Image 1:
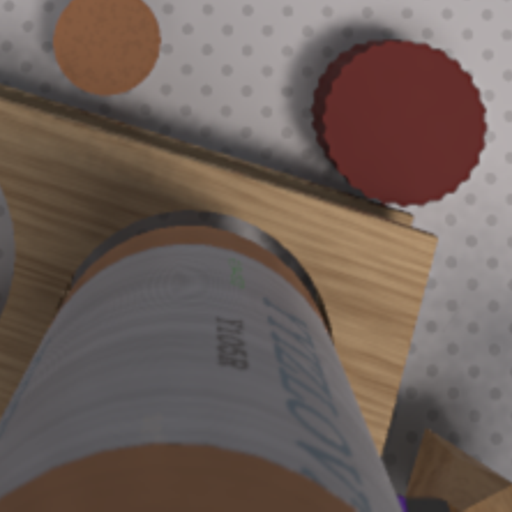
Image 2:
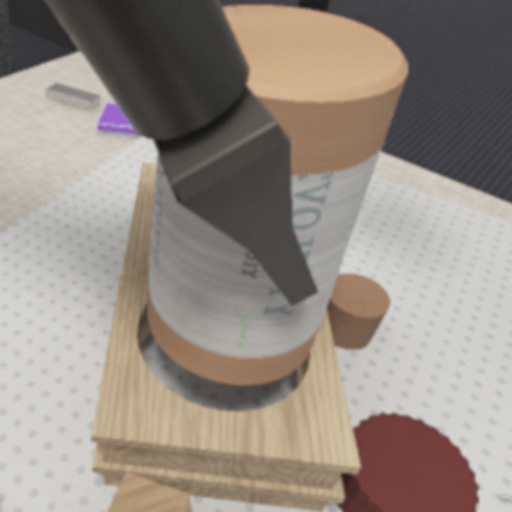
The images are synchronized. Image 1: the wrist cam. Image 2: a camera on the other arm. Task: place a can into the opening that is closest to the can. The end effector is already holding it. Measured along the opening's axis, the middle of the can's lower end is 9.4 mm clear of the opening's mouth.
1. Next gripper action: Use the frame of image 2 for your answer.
It's lined up and straight, so slide it straight in.
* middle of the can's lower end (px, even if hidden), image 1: (188, 371)
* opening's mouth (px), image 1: (190, 358)
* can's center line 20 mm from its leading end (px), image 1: (186, 420)
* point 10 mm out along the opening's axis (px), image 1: (190, 379)
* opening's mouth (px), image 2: (222, 335)
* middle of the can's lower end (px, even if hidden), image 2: (229, 317)
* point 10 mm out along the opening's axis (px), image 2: (225, 317)
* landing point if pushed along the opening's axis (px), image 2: (226, 334)
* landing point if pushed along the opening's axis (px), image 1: (189, 351)
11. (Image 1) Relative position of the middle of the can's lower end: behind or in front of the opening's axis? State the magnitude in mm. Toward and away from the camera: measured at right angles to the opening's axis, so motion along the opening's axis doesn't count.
in front, 1.5 mm
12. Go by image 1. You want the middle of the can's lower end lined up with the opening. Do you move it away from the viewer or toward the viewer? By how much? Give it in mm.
away, 1.5 mm
